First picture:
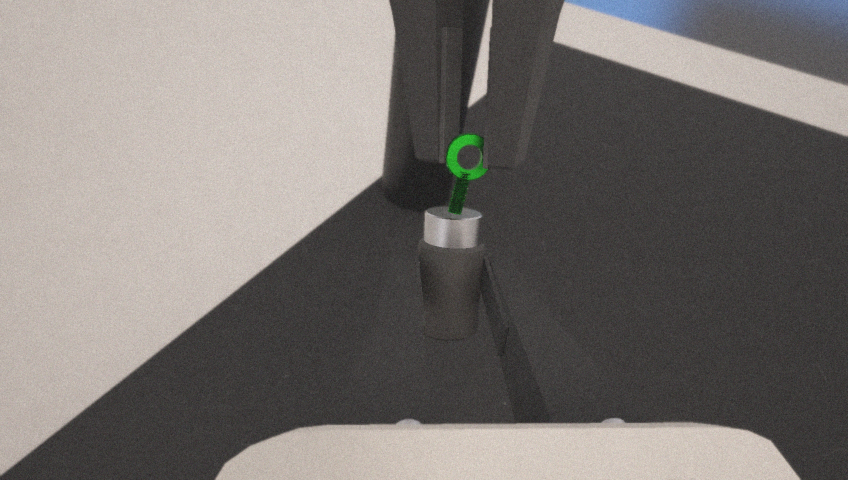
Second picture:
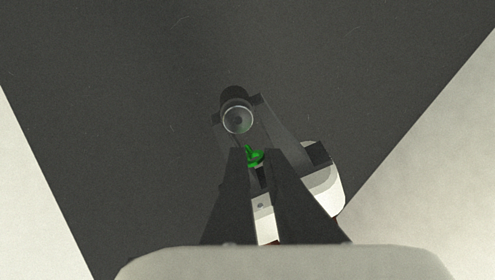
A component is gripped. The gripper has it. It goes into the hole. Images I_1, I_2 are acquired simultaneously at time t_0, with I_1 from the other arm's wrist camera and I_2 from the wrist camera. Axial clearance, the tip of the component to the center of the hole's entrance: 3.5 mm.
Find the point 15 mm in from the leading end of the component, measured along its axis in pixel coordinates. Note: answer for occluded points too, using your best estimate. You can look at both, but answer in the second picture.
[253, 158]

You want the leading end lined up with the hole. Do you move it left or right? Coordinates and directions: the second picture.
left

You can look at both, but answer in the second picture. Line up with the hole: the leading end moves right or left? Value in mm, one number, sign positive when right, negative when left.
-2.1

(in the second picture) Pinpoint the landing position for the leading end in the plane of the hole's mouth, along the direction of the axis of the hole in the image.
[246, 144]

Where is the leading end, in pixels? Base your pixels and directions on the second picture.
[246, 147]

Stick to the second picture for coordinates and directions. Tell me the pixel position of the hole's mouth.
[238, 120]

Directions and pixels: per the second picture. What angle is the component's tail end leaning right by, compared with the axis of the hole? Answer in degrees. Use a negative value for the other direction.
10.0

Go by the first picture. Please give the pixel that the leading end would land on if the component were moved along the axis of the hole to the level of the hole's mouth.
[453, 225]

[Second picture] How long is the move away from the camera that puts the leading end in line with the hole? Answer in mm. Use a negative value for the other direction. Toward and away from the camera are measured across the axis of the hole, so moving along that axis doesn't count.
-16.4

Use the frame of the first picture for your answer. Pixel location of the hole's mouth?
[453, 212]

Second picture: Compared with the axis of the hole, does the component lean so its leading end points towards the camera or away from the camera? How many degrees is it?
2.2° away

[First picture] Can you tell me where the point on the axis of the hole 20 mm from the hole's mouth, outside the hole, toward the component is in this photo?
[458, 145]

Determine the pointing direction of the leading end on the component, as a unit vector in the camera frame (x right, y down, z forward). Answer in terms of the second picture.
[-0.26, -0.37, 0.89]

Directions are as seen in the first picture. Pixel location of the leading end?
[454, 212]

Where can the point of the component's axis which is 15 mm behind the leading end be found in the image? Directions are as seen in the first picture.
[468, 158]

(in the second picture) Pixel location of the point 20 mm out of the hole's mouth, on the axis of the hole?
[240, 135]
